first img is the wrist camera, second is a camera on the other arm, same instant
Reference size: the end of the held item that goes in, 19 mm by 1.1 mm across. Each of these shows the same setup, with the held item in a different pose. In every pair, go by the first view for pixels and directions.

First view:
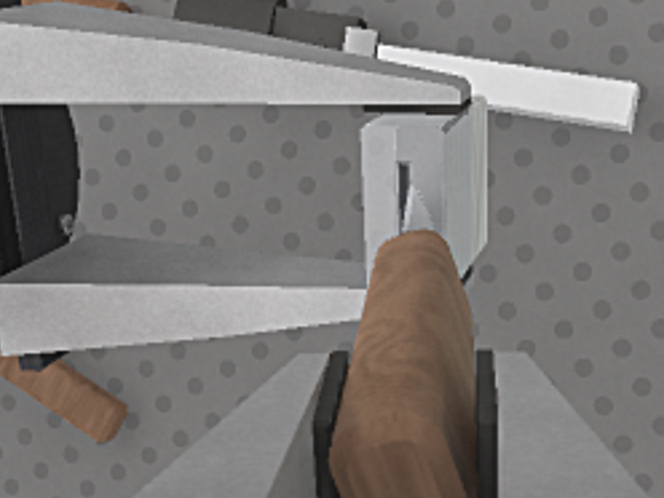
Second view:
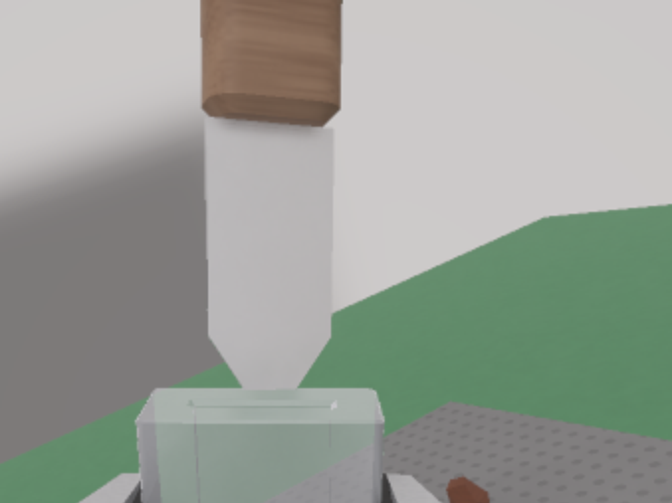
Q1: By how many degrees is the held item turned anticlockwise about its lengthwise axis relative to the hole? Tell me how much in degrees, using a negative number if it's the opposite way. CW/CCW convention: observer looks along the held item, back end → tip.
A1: 18
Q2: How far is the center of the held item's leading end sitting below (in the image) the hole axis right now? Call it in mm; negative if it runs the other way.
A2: 0.8
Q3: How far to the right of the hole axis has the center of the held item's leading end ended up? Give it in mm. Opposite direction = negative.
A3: 5.3
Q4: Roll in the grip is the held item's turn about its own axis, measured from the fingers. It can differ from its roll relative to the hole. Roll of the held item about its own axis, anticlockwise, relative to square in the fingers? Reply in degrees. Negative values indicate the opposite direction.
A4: 18
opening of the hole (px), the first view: (403,216)
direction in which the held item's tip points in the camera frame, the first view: [-0.01, -0.36, 0.93]

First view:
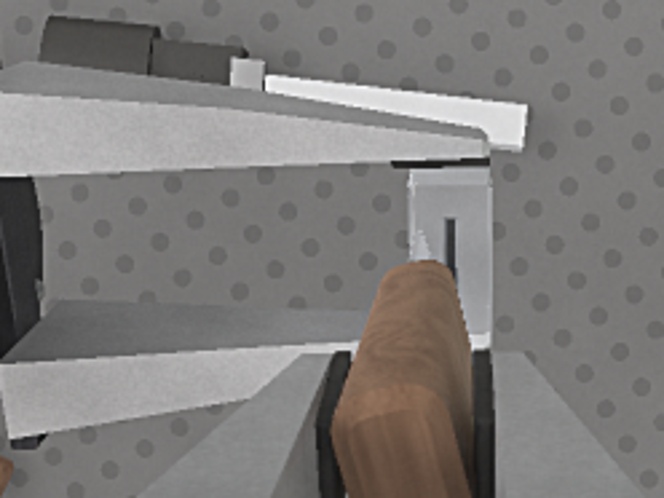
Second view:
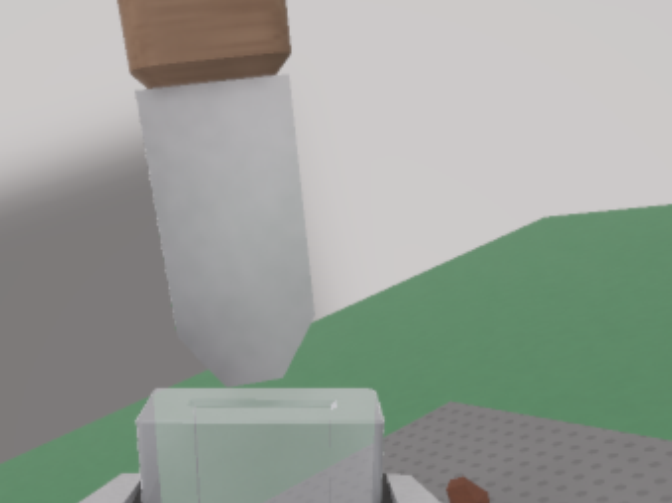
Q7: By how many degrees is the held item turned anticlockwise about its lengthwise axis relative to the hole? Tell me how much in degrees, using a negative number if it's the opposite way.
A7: 13
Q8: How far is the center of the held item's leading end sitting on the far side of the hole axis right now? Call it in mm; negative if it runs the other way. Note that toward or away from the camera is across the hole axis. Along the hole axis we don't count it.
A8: -0.7
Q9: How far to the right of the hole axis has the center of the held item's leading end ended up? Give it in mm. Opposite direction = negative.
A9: -3.6
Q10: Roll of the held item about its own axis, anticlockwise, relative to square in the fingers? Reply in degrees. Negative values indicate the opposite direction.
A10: 13
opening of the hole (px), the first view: (450,269)
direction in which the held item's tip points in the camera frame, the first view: [0.00, -0.25, 0.97]

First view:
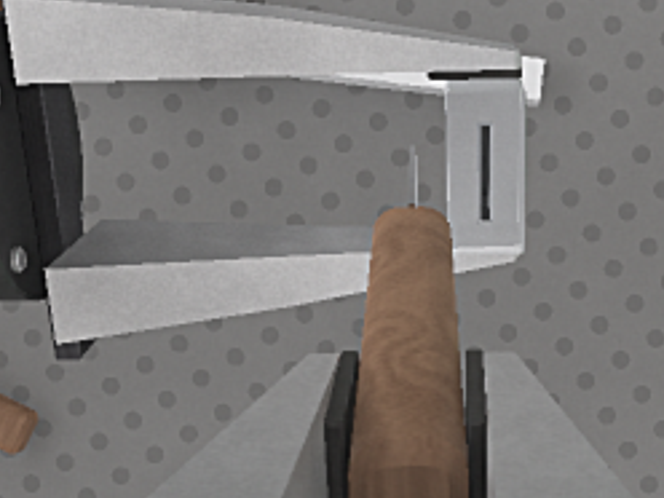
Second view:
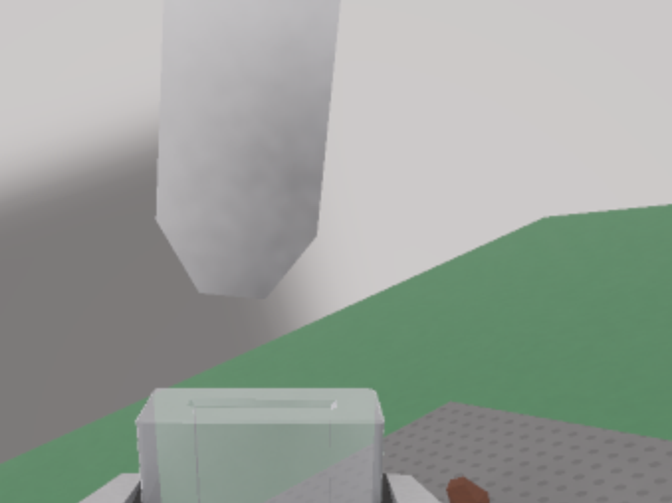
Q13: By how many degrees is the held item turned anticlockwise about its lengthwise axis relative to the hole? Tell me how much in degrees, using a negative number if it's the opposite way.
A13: 0
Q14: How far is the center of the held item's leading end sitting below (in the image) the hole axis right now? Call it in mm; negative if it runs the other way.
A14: -2.6
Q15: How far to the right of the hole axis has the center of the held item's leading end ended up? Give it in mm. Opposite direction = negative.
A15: -14.0
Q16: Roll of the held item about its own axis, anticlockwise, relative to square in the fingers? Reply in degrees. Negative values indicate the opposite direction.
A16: 0
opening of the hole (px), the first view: (485,174)
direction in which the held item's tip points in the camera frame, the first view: [-0.04, -0.45, 0.89]
